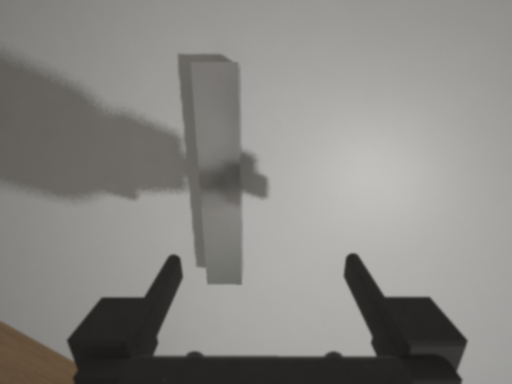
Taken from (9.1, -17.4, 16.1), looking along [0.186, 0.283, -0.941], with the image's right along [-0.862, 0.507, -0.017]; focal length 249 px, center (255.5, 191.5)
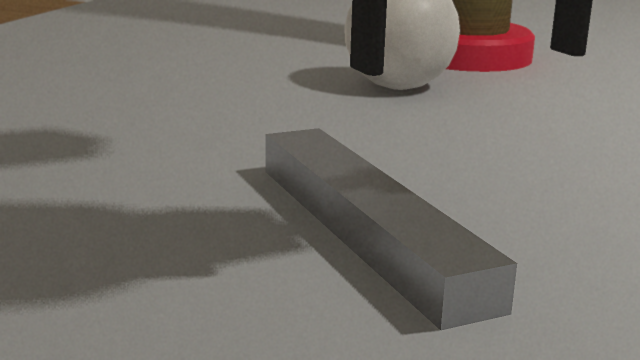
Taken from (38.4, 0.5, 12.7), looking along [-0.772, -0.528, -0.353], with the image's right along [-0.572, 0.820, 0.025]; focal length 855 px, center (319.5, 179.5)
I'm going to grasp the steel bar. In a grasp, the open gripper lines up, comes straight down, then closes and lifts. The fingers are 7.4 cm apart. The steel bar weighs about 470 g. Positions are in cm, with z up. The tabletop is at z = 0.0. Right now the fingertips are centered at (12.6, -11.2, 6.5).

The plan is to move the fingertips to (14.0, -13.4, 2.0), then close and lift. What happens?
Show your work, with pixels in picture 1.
Open fingertips: (165, 204) and (285, 203)
Their height above the table: 2.0 cm
Way in: clear.
Between the pads: nothing. They close 0.3 cm short of it.
Answer: The fingers miss it, and close on air.

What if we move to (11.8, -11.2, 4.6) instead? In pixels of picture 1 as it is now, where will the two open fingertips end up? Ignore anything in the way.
(204, 238) and (345, 237)

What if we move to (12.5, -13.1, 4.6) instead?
(174, 216) and (319, 214)

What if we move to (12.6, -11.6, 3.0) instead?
(196, 224) and (322, 223)

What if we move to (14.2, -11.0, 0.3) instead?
(192, 224) and (296, 223)
